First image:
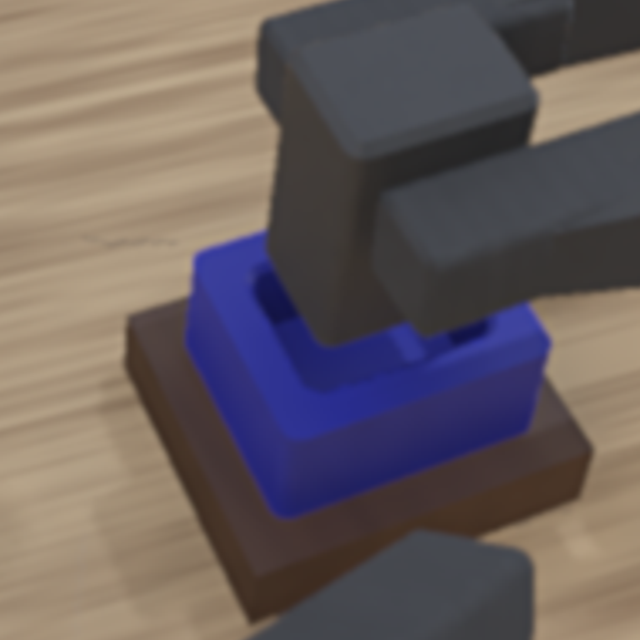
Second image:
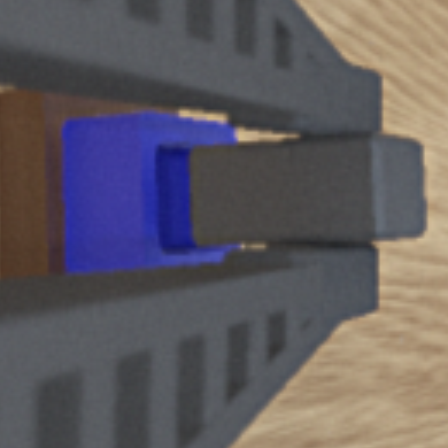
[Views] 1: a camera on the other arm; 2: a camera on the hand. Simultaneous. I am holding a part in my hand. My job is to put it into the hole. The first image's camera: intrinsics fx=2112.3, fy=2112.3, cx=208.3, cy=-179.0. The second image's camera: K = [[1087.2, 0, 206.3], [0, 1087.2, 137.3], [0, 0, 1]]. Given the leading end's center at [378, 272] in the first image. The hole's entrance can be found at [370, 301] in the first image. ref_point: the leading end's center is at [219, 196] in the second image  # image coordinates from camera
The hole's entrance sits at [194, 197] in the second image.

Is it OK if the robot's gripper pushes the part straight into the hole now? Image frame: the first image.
Yes. It's lined up and straight, so guide it straight in.
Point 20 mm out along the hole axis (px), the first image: [403, 116]
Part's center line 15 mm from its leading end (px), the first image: [403, 133]
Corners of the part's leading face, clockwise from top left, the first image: [271, 251], [427, 202], [486, 293], [326, 347]
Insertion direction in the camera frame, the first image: [-0.06, 0.77, 0.63]
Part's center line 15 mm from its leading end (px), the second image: [347, 189]
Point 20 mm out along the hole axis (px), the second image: [364, 188]
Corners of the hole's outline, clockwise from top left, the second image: [157, 144], [224, 150], [228, 245], [161, 251]
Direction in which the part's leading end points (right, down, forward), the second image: [-0.88, 0.07, 0.48]
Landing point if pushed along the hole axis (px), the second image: [193, 197]
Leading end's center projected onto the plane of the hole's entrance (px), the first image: [373, 300]
